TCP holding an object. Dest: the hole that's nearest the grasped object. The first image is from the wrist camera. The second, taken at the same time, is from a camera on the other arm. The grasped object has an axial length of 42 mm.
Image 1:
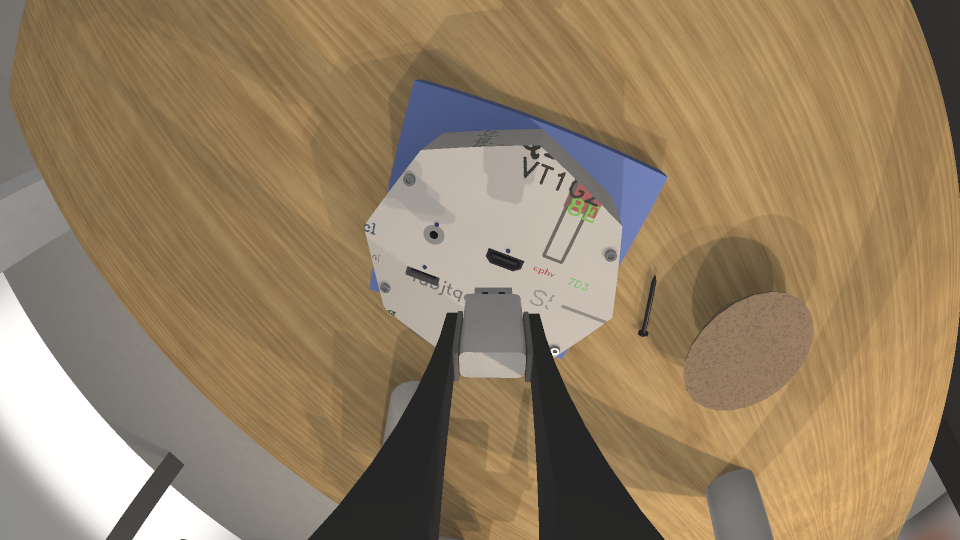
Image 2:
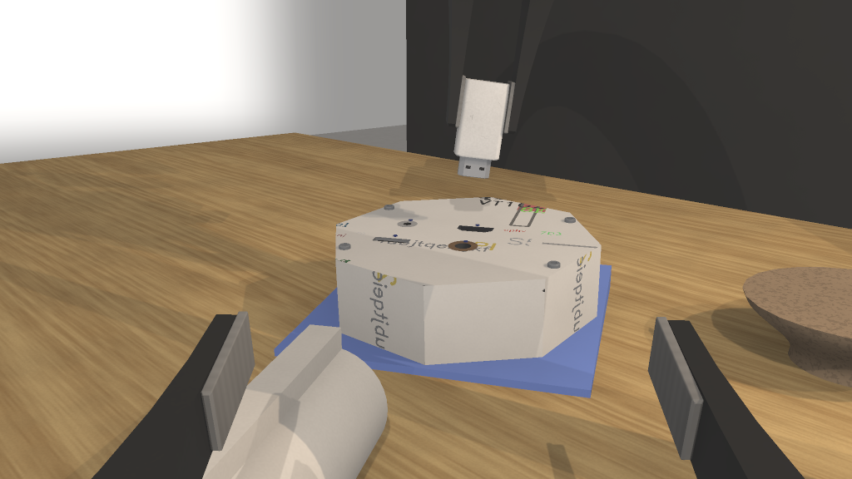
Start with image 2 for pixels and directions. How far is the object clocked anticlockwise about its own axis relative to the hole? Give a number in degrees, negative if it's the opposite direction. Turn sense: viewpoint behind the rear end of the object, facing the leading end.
18.5
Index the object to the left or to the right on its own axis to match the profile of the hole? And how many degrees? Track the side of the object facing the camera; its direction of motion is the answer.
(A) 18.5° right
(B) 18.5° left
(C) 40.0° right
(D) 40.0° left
B
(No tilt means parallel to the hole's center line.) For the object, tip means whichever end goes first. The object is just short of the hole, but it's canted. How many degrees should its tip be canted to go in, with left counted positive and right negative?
-8.0°
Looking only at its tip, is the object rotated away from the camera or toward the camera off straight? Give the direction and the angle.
Toward the camera, 5.4°
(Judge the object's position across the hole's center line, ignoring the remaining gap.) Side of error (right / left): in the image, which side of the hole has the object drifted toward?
Left
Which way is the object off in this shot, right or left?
It's off to the left.
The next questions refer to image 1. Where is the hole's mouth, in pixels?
(504, 260)
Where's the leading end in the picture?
(493, 292)
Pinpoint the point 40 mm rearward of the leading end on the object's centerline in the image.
(492, 360)
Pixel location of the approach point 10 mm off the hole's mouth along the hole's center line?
(500, 272)
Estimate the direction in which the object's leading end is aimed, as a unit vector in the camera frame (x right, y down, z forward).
[0.03, -0.45, 0.89]
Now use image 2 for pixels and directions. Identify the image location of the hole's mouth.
(474, 229)
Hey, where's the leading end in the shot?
(473, 176)
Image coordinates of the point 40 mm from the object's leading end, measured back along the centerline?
(486, 86)
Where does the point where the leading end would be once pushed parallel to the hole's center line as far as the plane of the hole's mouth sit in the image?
(472, 228)
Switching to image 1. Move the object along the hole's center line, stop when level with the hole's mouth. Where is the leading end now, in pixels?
(502, 260)
